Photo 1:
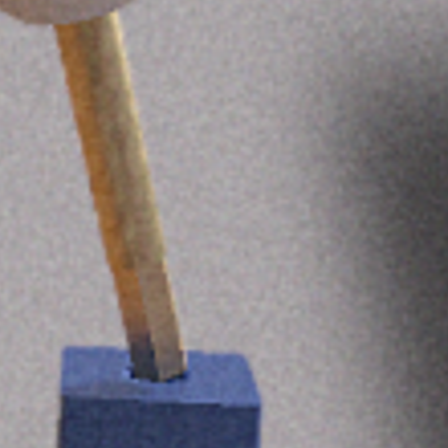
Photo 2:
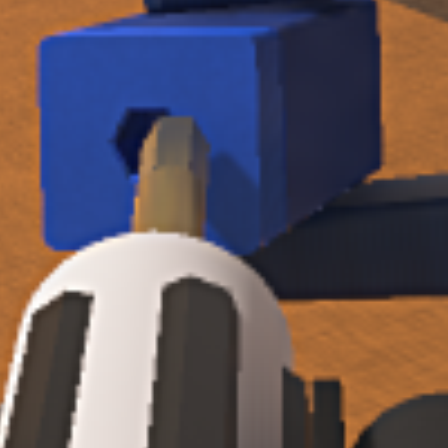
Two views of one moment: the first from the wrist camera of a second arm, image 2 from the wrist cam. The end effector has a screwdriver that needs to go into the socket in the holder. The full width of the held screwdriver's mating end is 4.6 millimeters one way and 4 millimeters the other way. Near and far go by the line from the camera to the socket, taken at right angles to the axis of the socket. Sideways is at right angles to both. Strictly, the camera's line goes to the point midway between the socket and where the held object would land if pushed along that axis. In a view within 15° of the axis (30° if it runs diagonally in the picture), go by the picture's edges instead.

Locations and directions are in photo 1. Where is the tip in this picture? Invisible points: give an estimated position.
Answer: (161, 370)
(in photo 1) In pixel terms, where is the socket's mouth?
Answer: (157, 373)
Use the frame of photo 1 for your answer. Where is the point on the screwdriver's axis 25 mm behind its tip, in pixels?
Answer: (96, 72)
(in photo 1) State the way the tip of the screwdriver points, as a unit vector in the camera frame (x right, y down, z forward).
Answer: [0.24, 0.89, 0.39]
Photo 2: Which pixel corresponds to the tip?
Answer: (176, 143)
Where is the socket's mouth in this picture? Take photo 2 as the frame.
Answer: (147, 144)
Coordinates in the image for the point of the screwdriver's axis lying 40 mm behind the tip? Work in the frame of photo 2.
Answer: (149, 415)
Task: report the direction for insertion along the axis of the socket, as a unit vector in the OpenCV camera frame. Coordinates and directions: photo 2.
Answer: [0.26, -0.02, 0.97]
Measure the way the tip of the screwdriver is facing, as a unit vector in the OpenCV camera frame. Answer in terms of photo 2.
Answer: [0.00, -0.26, 0.97]
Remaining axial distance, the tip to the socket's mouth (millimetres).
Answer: 1 mm
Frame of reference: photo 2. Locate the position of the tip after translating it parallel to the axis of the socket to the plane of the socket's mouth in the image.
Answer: (180, 141)
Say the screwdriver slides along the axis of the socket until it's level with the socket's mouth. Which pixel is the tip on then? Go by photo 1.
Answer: (160, 381)
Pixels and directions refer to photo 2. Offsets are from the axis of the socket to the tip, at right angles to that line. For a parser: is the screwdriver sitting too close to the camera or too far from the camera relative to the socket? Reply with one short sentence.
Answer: It is too close to the camera.
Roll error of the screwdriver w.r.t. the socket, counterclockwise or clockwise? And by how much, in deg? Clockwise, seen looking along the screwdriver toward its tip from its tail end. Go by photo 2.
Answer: Clockwise, 3°
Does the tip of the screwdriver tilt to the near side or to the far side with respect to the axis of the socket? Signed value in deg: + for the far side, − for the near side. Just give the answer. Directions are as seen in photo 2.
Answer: 8
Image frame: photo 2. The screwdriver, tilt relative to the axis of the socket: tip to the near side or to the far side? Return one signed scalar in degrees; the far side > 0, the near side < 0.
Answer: 8
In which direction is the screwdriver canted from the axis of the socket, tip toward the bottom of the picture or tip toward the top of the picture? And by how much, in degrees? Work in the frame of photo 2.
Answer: Up, 19°
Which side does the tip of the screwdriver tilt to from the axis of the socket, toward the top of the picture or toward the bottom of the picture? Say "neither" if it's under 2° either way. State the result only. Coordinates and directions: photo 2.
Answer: Up
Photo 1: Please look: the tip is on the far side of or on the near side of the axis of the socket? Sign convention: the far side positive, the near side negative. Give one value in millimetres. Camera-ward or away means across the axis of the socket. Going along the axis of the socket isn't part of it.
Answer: -2
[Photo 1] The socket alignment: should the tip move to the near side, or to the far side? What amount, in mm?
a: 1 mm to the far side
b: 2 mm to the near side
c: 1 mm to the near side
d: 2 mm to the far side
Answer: d
